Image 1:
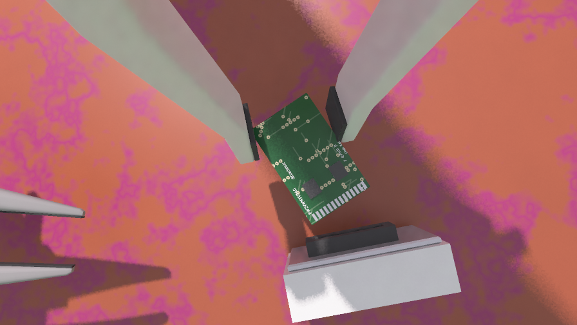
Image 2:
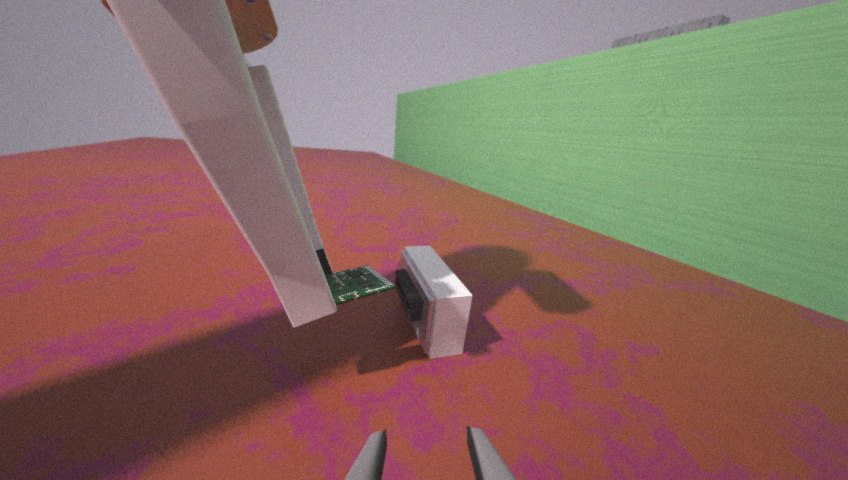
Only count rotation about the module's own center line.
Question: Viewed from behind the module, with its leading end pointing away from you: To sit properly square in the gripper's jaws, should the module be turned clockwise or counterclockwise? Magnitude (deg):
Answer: Counterclockwise, 7.3°

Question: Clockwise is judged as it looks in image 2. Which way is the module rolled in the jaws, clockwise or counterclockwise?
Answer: Clockwise

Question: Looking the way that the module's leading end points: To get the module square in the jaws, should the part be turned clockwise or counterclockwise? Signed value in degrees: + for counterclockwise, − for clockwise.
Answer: 7.3

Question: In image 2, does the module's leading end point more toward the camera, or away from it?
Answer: Away
